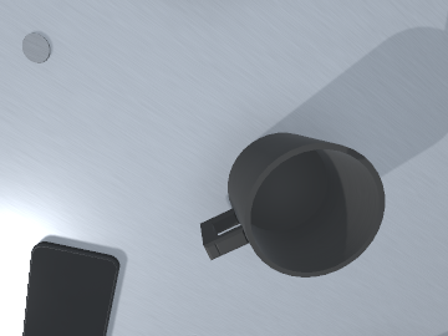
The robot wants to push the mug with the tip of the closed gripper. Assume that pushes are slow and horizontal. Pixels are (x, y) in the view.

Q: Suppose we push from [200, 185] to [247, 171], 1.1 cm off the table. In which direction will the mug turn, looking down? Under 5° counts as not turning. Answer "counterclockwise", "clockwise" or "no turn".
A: clockwise
